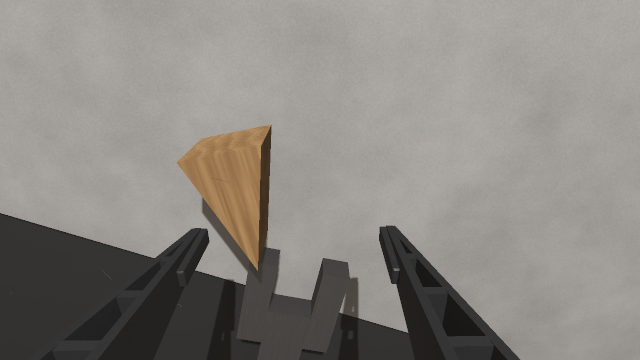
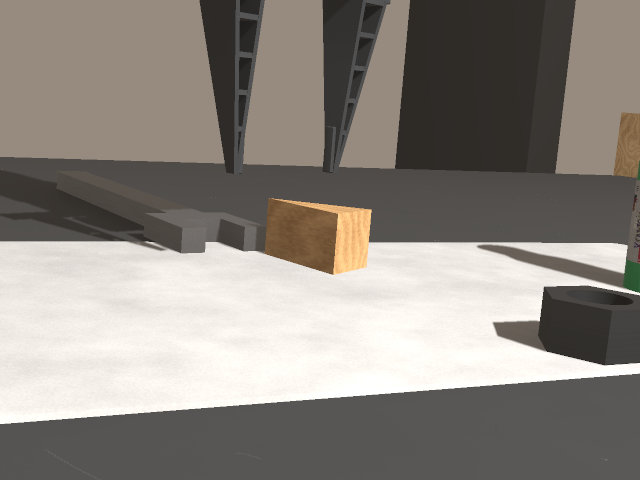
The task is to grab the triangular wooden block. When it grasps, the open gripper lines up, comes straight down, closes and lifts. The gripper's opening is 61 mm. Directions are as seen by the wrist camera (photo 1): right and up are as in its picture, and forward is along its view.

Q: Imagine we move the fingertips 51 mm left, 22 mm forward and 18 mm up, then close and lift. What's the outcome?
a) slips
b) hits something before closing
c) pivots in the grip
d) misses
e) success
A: b

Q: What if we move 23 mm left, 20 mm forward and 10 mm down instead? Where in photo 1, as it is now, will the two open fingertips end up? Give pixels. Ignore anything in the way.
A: [168, 252] and [314, 250]

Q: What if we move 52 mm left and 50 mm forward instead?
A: [137, 218] and [258, 217]

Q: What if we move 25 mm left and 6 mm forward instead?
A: [147, 232] and [310, 230]
